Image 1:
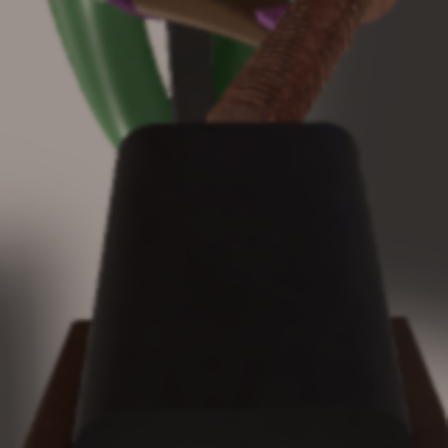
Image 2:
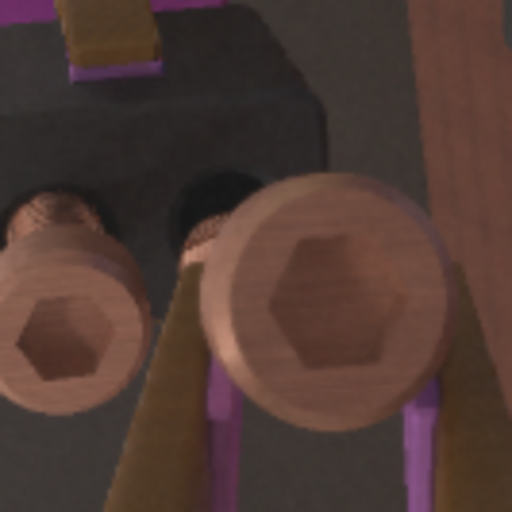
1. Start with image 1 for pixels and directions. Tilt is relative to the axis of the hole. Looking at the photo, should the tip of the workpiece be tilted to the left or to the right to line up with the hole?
To the right.
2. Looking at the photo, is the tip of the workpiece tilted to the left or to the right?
To the left.
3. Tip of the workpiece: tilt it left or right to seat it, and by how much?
Right by 20°
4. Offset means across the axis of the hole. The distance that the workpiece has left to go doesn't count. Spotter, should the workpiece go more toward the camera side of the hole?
Yes
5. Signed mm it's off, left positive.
-3.1 mm
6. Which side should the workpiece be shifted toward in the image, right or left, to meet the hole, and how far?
Left, 3.1 mm
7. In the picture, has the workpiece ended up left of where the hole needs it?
No
